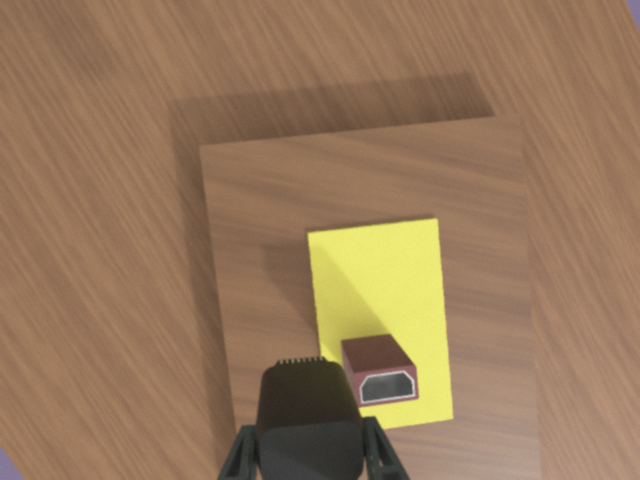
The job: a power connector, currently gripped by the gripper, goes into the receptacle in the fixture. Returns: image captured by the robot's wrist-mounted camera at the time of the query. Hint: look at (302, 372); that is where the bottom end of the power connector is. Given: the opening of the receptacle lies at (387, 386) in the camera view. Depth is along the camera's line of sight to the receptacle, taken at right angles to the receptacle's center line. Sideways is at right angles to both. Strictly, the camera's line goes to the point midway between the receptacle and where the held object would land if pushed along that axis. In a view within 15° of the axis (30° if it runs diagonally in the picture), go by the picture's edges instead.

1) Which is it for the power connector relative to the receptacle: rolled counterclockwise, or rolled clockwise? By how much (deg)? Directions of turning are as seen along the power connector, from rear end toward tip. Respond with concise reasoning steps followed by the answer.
Across its tip, its midline runs from (269, 375) to (334, 369)
Matched to the receptacle, that would run from (269, 376) to (334, 368)
So it's rolled about 2° clockwise
Answer: Clockwise, 2 degrees
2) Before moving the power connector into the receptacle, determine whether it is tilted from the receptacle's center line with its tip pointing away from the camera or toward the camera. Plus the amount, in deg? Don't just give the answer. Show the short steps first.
If it were straight, the power connector would be seen about 21° from end-on
It's seen about 19° from end-on
Its rear end leans 21 - 19 = 2° toward the camera, so its tip points away from the camera
Answer: Away, 2 degrees
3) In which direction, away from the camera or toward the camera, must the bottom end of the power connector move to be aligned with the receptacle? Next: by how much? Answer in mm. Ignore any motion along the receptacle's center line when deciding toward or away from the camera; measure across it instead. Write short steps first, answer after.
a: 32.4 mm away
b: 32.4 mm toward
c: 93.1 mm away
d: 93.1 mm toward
Tip at (302, 372), receptacle at (387, 386)
Gap along the axis ≈ 38.0 mm
Pushed straight in, it lands at (297, 335)
Its miss has a component of 79.8 px toward the camera
Scale that way ≈ 2.46 px/mm
Offset = 79.8 / 2.46 = 32.4 mm
Answer: a
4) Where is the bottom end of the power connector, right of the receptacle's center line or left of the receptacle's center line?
Left
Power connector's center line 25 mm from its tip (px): (306, 404)
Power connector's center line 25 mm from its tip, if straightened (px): (306, 408)
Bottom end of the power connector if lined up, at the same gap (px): (413, 434)
